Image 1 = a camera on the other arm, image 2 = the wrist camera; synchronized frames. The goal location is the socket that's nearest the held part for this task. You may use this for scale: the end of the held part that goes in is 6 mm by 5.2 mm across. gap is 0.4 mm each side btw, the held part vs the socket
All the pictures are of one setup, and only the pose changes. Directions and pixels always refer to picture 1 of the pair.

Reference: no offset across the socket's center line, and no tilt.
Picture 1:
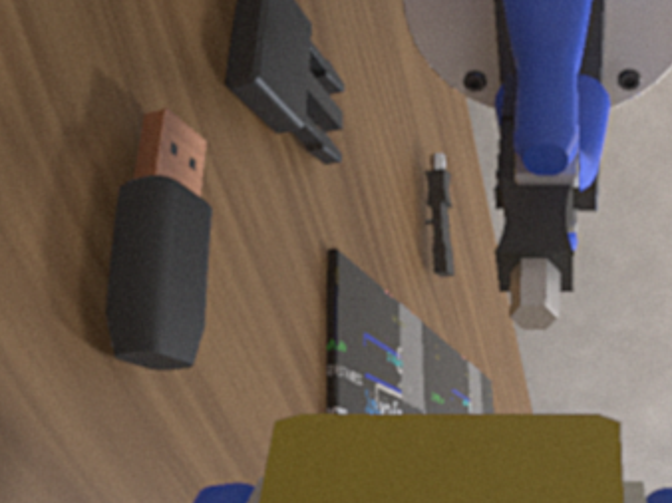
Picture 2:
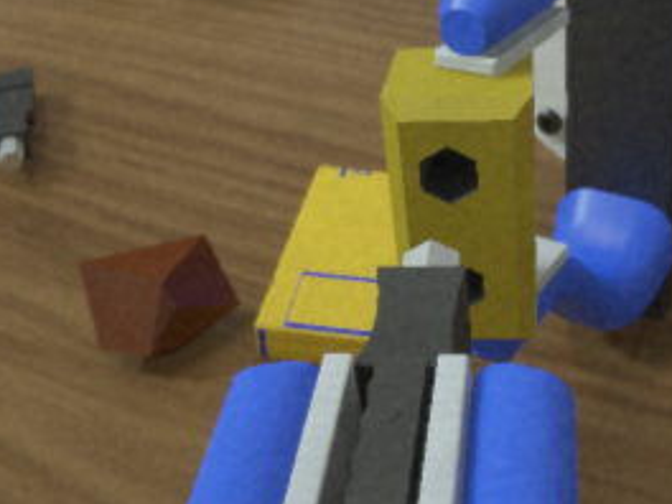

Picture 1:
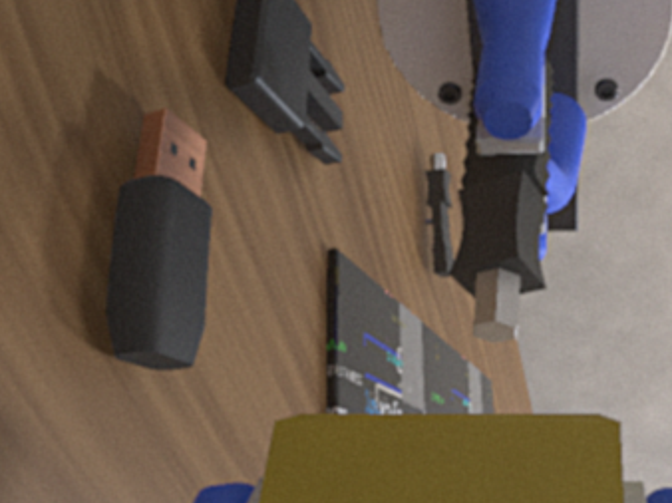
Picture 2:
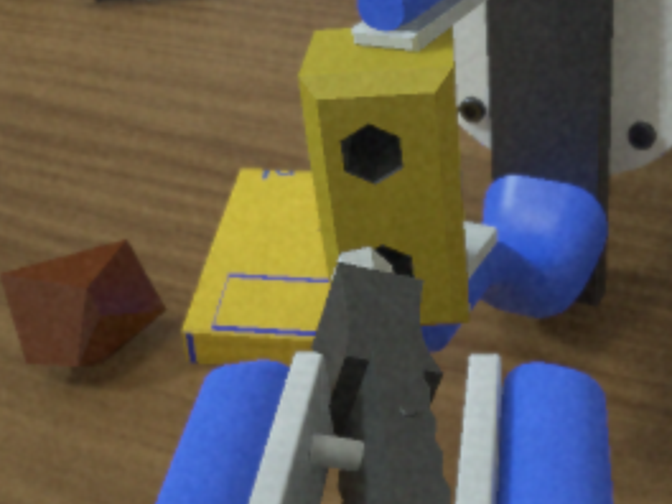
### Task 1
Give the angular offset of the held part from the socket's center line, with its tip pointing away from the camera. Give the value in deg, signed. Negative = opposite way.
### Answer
+8
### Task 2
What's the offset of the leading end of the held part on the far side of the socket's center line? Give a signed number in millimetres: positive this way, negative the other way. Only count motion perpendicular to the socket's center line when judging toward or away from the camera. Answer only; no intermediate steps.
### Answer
+1
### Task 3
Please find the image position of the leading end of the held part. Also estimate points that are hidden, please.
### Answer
[495, 332]
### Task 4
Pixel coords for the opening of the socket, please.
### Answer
[531, 446]
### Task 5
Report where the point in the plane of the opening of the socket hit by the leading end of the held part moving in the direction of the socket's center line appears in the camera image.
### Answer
[488, 448]

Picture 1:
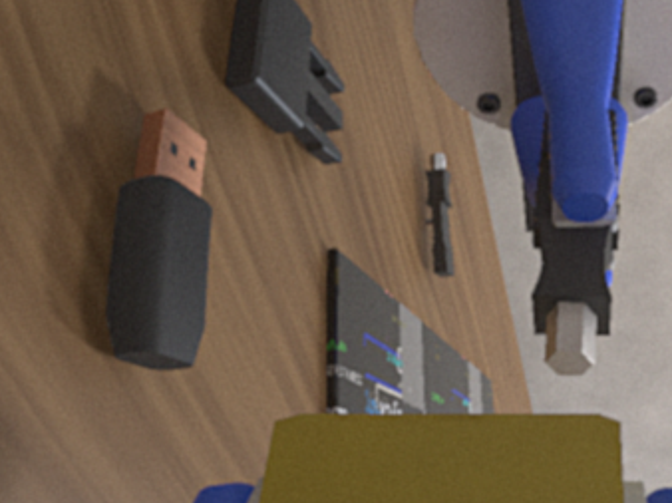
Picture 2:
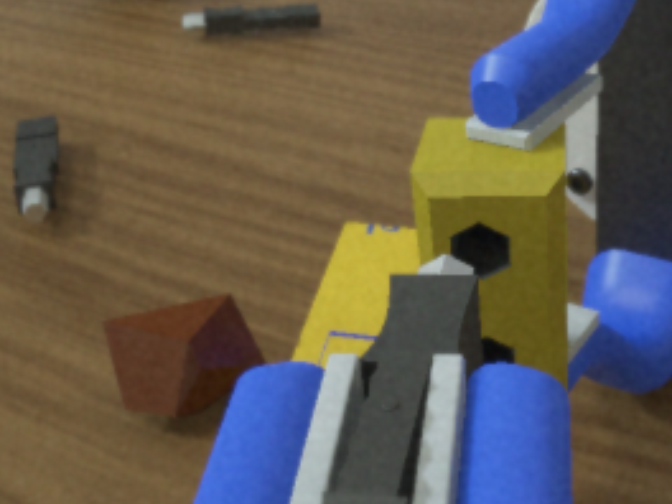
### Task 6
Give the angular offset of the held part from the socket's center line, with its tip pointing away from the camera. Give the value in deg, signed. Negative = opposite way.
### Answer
-1
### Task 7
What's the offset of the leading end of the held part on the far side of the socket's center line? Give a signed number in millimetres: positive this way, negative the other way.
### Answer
+2
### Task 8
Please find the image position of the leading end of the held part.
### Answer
[569, 363]
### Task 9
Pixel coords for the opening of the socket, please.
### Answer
[531, 446]
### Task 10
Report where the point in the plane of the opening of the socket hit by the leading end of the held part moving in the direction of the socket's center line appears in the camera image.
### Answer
[570, 454]

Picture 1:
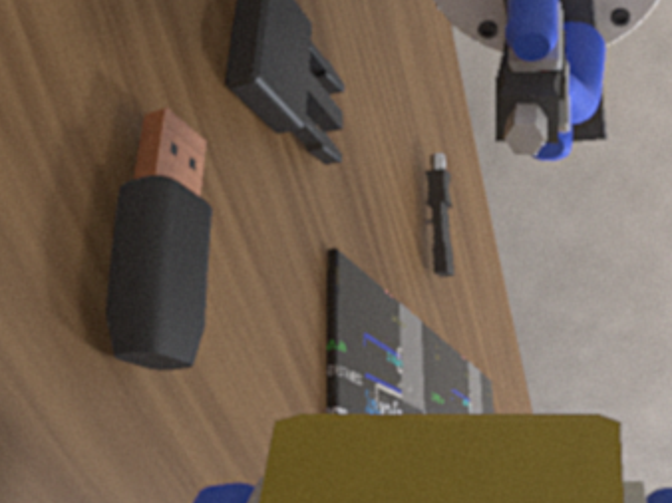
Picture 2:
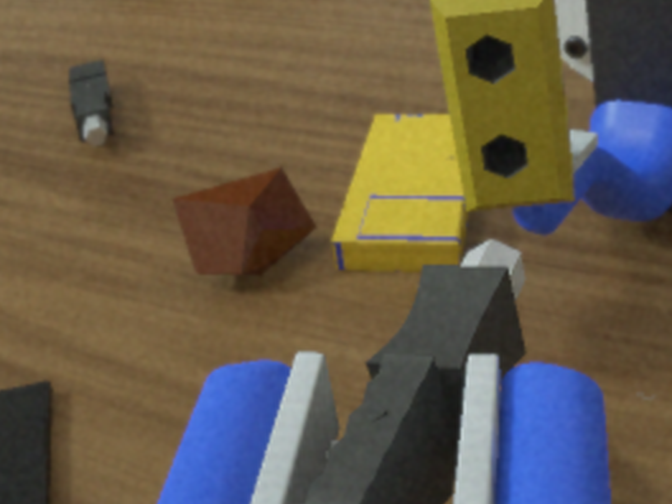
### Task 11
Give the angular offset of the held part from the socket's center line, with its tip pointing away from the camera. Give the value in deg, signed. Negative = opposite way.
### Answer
-14
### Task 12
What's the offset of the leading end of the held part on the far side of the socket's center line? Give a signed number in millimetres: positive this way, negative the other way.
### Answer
-3
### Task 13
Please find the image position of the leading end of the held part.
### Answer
[525, 139]
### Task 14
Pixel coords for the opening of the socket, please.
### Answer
[531, 446]
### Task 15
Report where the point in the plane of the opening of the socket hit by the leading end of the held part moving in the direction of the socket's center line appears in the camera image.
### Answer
[512, 434]

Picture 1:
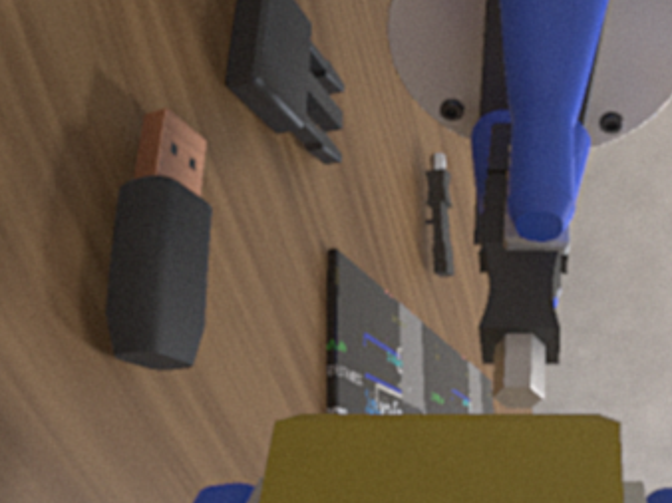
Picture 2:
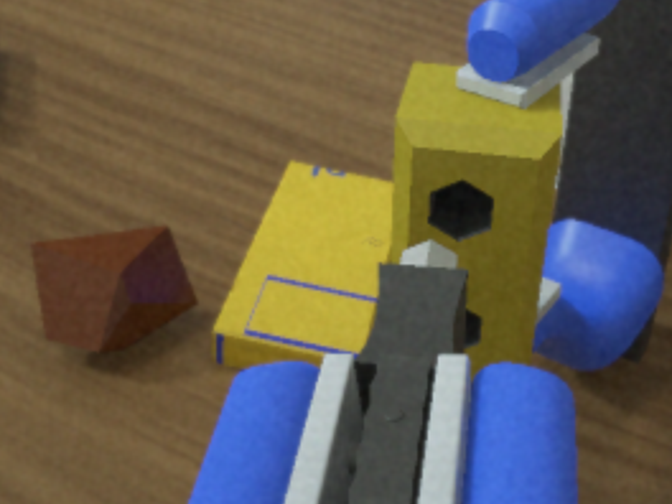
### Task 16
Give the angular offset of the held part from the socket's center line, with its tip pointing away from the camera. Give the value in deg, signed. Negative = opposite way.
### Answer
0
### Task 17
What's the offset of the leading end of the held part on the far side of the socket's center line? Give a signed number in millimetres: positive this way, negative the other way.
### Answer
+2
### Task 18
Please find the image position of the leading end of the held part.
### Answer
[518, 398]
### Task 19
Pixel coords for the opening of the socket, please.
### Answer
[531, 446]
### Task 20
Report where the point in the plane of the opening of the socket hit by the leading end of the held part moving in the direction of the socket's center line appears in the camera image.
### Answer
[516, 456]
